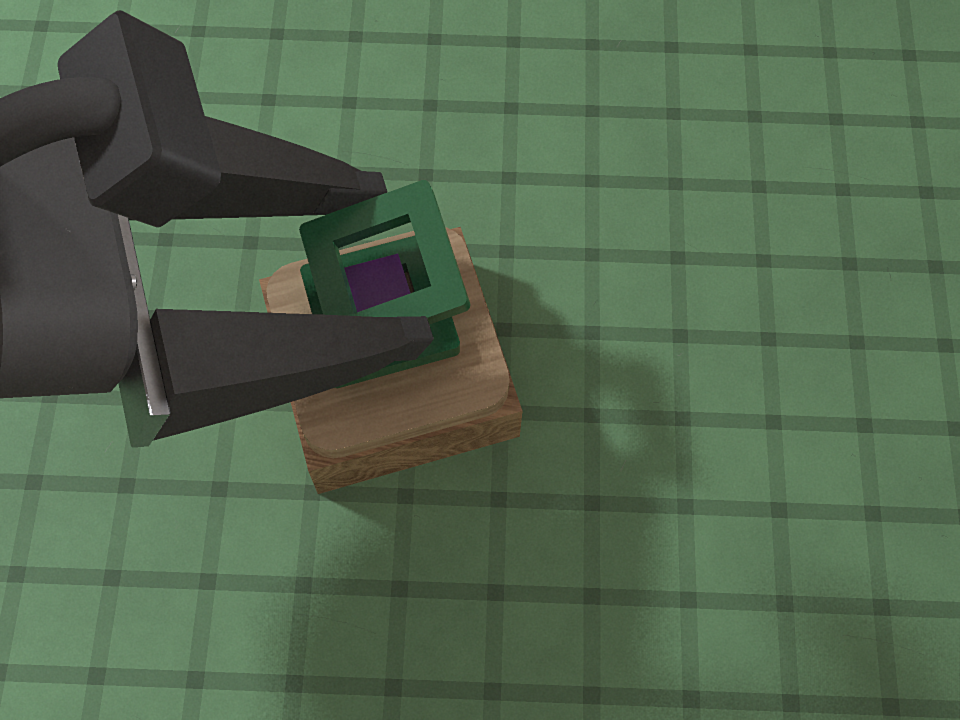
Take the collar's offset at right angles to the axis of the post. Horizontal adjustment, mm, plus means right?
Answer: -5 mm
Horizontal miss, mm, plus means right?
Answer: 5 mm
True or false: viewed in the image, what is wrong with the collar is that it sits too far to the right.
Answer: True
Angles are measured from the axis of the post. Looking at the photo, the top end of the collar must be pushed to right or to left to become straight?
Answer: right
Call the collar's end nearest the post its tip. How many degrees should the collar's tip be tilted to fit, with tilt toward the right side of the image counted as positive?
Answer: -11°
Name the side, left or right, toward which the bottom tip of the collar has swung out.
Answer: right
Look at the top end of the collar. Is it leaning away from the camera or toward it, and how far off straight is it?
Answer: Toward the camera, 6 degrees
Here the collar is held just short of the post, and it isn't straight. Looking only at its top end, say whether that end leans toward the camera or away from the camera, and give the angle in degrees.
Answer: Toward the camera, 6°
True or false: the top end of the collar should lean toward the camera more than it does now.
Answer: False
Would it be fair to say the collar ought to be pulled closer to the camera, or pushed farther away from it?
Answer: pulled
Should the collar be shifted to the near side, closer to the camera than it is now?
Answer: Yes
